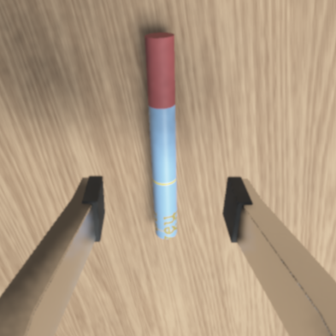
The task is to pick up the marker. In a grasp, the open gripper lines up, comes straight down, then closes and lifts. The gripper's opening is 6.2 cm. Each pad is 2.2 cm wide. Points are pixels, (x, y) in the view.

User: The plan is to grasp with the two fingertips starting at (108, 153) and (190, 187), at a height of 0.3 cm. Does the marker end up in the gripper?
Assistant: Yes.
